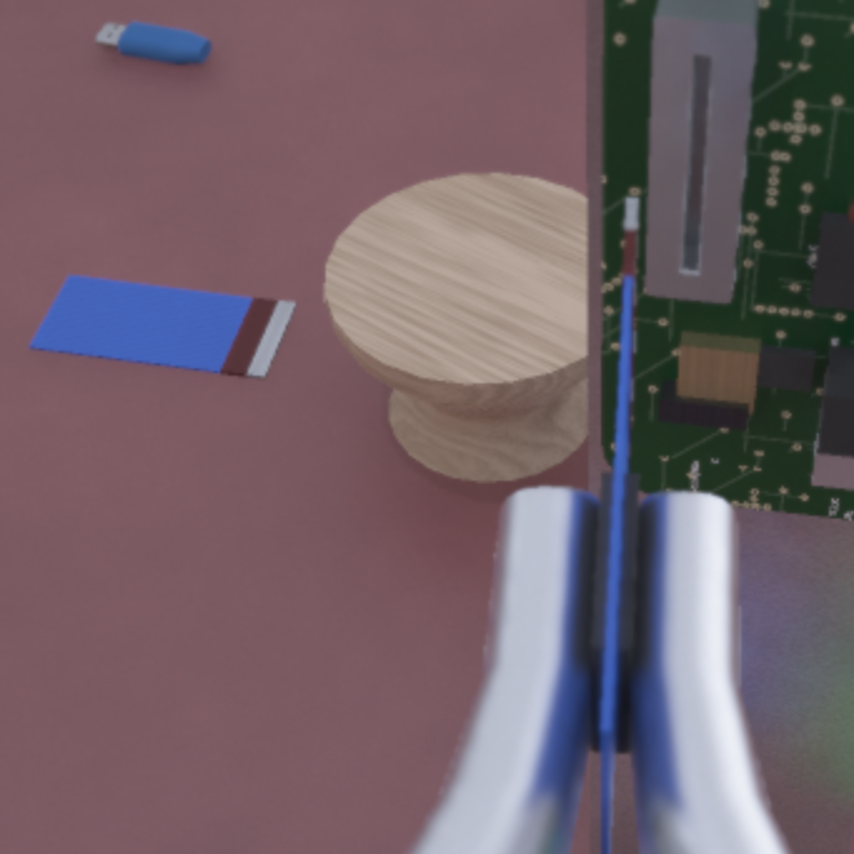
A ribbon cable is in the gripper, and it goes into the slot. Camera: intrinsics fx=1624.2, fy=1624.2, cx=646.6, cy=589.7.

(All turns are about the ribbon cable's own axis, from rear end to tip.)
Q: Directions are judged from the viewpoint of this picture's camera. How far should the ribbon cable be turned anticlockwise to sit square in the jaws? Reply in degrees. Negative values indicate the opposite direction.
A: 0

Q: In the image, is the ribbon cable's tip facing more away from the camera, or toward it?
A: Away

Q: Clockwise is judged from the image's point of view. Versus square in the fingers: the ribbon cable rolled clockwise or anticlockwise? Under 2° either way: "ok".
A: ok
